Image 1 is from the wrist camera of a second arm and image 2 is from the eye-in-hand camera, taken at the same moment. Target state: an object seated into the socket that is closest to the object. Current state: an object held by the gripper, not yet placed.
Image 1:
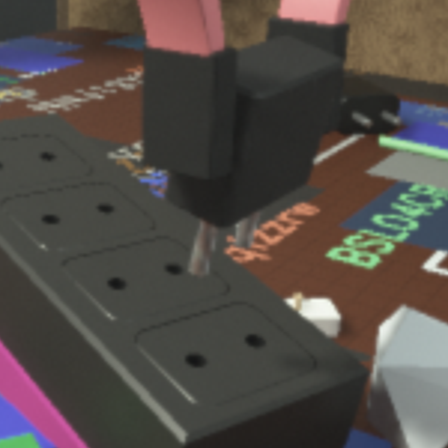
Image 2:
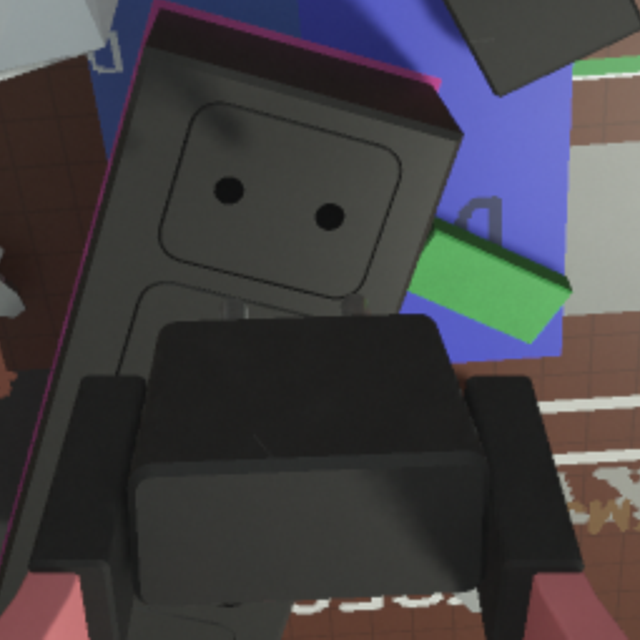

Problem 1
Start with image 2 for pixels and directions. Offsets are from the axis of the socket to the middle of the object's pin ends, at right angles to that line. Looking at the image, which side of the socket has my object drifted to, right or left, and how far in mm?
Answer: Right, 0.8 mm
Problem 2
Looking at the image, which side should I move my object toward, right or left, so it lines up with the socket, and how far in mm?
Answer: Left, 0.8 mm
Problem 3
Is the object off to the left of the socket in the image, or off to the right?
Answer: It's off to the right.
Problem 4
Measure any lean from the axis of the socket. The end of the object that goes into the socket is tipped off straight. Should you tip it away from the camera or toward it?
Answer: toward
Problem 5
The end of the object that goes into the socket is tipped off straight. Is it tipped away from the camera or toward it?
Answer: away
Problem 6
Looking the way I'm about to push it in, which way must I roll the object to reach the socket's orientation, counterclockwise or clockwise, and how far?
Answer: Clockwise, 18°.
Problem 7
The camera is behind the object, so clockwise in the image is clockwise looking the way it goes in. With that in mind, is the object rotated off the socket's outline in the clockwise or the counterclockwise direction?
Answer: It's rotated off in the counterclockwise direction.
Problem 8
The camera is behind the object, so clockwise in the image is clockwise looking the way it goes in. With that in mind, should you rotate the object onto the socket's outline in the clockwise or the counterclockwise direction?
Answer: Rotate it in the clockwise direction.
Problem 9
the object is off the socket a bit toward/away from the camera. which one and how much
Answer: away, 6.4 mm
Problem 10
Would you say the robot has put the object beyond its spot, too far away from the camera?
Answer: Yes
